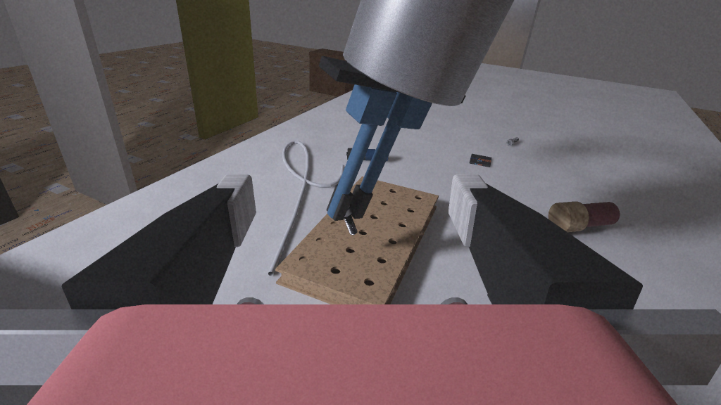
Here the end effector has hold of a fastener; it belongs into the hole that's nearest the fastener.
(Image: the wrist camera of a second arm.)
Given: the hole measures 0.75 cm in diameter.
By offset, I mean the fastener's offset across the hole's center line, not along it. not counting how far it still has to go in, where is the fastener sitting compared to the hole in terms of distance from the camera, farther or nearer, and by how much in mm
nearer, 3.8 mm

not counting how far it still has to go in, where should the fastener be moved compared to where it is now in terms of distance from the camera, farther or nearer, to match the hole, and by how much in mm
farther, 3.8 mm

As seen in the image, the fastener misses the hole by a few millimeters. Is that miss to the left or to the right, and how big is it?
To the right, 1.7 mm

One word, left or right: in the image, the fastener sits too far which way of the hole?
right

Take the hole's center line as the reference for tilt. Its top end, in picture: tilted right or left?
left

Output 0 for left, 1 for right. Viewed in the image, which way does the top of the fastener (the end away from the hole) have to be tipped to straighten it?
1
